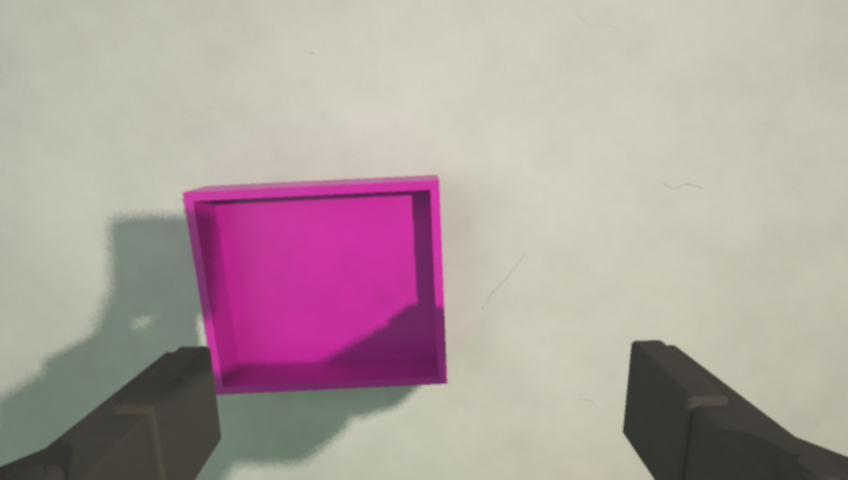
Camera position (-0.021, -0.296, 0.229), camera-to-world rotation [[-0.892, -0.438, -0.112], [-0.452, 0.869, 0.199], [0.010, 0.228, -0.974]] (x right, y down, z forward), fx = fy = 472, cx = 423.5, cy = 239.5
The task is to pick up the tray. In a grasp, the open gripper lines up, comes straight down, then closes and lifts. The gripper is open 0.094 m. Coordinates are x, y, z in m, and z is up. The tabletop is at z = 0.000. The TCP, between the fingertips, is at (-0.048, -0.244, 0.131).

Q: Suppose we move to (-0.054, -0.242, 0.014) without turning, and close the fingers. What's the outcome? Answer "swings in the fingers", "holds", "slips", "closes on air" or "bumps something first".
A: holds

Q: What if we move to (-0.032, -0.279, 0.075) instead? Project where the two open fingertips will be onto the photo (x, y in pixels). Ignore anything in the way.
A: (282, 193) and (569, 190)

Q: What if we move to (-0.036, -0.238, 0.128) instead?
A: (163, 384) and (562, 378)

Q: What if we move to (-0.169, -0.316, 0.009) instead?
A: (614, 234) and (808, 232)

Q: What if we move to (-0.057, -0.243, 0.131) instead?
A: (250, 411) and (654, 406)

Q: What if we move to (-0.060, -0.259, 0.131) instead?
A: (292, 362) and (706, 356)

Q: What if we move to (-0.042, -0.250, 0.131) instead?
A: (201, 360) and (618, 355)

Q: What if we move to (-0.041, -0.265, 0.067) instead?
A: (296, 236) and (563, 233)
